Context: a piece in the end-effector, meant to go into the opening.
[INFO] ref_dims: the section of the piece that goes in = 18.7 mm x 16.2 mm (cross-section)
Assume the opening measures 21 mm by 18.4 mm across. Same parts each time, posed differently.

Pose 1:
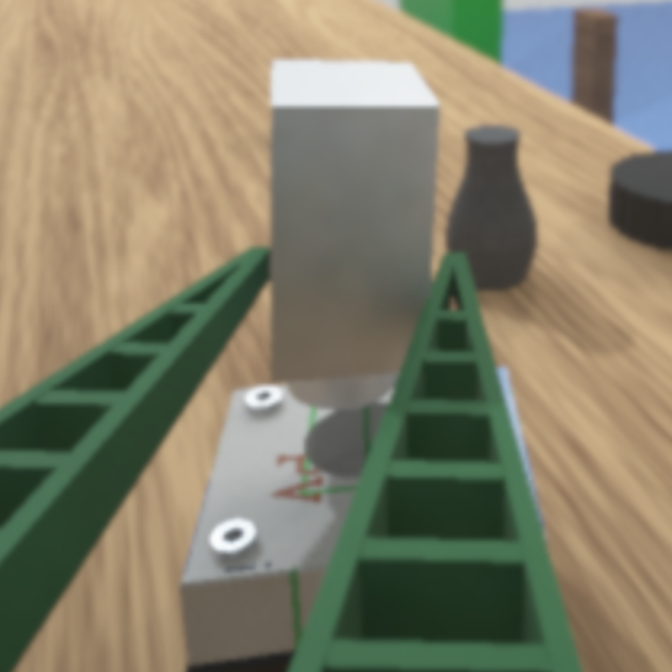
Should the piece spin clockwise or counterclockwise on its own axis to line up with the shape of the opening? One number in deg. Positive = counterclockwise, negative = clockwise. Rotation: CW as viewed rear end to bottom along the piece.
-6
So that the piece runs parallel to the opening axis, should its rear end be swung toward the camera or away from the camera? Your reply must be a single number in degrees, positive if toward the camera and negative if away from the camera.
2
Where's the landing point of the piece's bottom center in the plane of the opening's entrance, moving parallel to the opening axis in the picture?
(345, 440)

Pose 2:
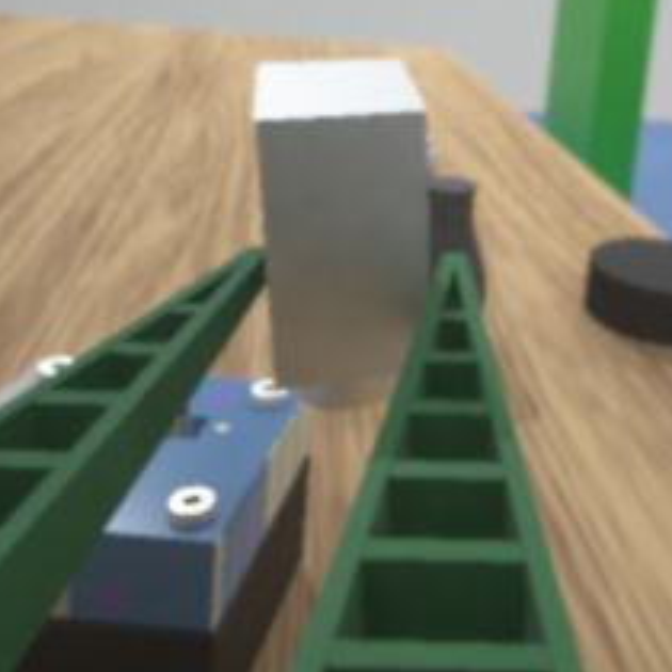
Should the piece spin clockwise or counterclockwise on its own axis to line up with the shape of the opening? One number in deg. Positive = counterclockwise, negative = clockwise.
-18
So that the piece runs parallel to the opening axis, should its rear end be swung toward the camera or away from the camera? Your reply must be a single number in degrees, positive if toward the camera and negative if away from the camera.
-4
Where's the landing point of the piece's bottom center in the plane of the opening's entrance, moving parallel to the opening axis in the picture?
(344, 446)

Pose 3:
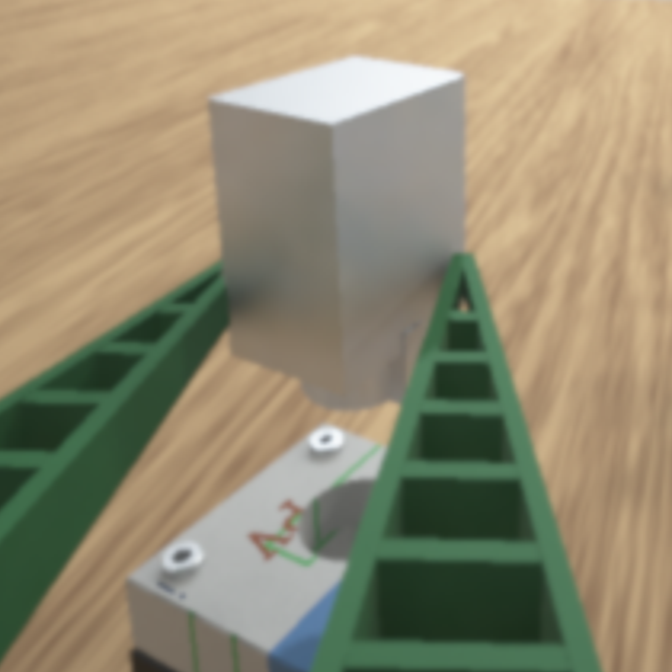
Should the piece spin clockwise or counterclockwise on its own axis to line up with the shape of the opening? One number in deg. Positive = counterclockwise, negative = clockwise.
0
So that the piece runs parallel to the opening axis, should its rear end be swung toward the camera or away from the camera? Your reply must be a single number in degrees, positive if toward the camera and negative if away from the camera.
0
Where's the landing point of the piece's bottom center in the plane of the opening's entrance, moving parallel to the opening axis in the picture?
(363, 520)

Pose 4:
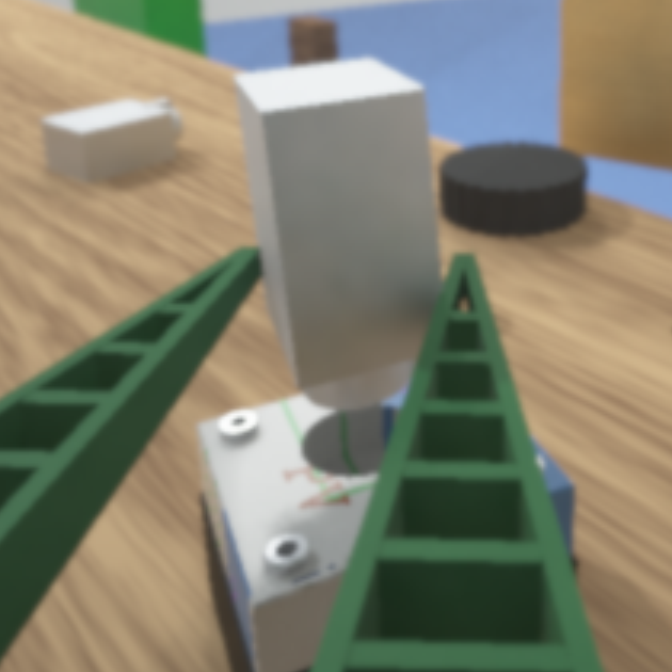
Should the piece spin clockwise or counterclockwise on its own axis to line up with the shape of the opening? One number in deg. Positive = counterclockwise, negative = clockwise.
4
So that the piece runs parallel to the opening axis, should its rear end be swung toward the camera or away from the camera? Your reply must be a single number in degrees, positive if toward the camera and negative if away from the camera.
3
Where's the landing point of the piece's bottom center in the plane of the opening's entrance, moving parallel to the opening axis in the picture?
(361, 450)
